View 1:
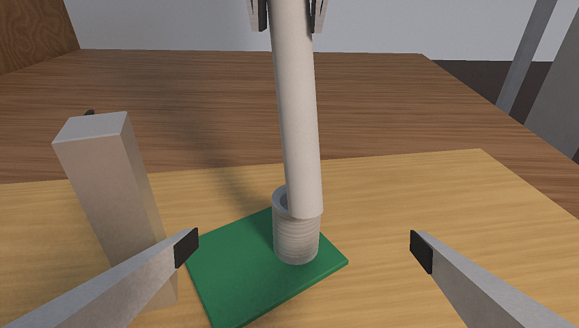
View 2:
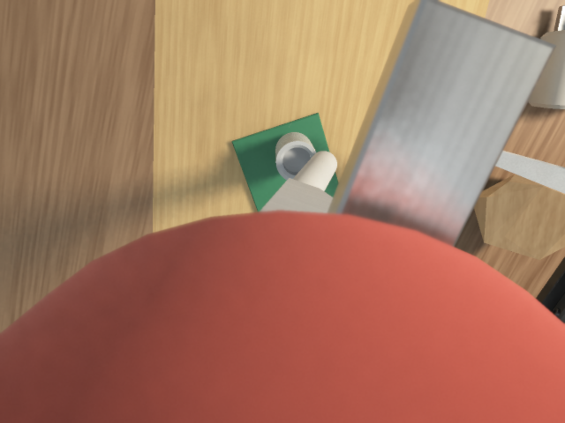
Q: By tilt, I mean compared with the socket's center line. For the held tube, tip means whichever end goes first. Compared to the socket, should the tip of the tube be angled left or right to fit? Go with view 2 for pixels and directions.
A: Left.
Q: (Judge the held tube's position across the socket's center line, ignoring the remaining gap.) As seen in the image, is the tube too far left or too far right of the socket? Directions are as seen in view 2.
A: Too far right
